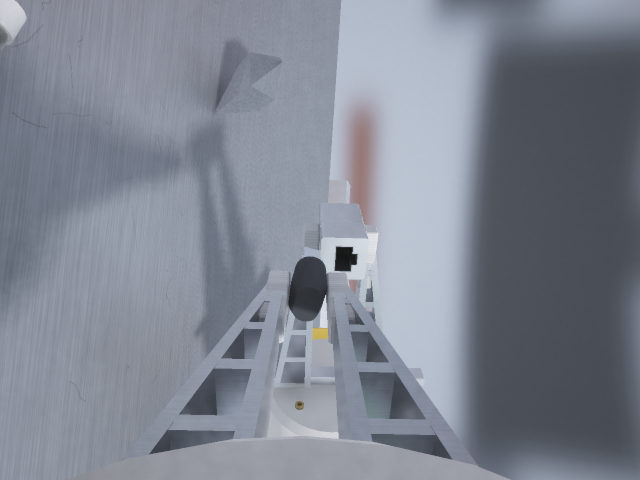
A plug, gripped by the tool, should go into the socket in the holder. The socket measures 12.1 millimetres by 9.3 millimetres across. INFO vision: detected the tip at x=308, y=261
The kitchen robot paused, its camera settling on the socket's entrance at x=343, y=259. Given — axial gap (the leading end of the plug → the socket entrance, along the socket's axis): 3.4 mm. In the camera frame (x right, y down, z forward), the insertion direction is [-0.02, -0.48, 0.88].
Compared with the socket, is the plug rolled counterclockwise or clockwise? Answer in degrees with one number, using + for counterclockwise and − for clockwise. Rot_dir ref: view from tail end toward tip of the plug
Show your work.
Across its tip, its midline runs from x=298, y=258 to x=319, y=263
Matched to the socket, that would run from x=298, y=260 to x=319, y=261
So it's rolled about 14° clockwise
Answer: -14
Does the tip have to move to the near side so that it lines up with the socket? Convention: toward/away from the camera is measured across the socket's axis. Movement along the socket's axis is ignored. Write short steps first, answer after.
Tip at x=308, y=261, socket at x=343, y=259
Gap along the axis ≈ 3.4 mm
Pushed straight in, it lands at x=308, y=256
Its miss has a component of 4.5 px to the near side
Scale that way ≈ 2.03 px/mm
Offset = 4.5 / 2.03 = 2.2 mm
Answer: no
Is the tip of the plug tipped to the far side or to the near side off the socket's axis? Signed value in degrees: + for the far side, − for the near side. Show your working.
If it were straight, the plug would be seen about 32° from end-on
It's seen about 23° from end-on
Its tail end leans 32 - 23 = 9° to the near side, so its tip points to the far side
Answer: 9
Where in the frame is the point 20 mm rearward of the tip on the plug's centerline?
x=308, y=282
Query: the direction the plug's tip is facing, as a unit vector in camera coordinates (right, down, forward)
[-0.01, -0.34, 0.94]
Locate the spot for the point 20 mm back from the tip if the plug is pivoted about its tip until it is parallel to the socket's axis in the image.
x=308, y=289
